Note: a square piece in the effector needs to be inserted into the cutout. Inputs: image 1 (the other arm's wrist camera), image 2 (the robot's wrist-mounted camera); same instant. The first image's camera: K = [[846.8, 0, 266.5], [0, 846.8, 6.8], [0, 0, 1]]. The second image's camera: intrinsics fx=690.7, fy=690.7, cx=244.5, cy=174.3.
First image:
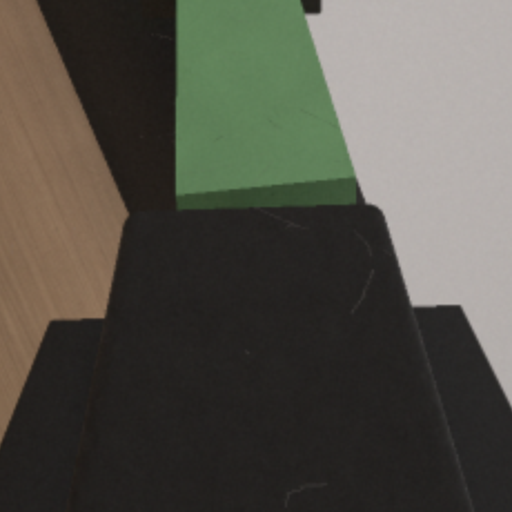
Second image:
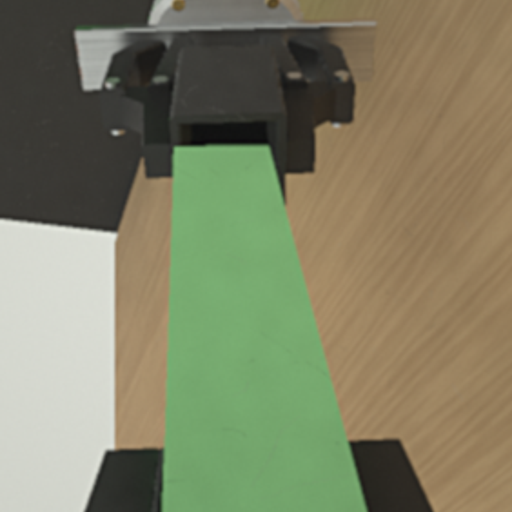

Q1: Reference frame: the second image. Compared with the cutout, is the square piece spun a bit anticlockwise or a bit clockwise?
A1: clockwise
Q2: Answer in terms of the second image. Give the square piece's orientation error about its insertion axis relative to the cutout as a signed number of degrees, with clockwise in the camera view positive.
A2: 2.8°
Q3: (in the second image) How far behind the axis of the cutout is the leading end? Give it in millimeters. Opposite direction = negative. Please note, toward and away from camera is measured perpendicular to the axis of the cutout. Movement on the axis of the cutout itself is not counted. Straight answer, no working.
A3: 0.2
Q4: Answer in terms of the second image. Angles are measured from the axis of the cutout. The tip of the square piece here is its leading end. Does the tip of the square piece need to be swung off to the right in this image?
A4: Yes.
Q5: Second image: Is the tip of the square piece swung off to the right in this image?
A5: No.
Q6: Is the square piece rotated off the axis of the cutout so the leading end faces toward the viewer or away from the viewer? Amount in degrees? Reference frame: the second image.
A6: away, 4.6 degrees
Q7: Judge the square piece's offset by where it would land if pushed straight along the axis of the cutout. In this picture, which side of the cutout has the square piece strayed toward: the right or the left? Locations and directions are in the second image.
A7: It has strayed toward the left.
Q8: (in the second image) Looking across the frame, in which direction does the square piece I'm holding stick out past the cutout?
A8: To the left.
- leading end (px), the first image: [271, 257]
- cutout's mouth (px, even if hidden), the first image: [256, 315]
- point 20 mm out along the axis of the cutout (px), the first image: [252, 219]
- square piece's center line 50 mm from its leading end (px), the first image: [245, 75]
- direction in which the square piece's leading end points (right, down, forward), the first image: [0.09, 0.41, -0.91]
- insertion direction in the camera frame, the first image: [0.04, 0.34, -0.94]
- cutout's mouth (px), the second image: [229, 164]
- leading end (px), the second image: [221, 188]
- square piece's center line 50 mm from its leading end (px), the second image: [233, 310]
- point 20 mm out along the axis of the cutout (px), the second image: [230, 206]
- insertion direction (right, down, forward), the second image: [-0.03, -0.51, 0.86]
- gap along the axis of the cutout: 11.4 mm
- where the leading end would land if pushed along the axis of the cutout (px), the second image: [221, 165]
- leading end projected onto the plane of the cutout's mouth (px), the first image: [275, 315]
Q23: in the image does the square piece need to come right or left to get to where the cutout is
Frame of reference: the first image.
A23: left
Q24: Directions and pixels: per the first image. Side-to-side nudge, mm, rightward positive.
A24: -2.3 mm
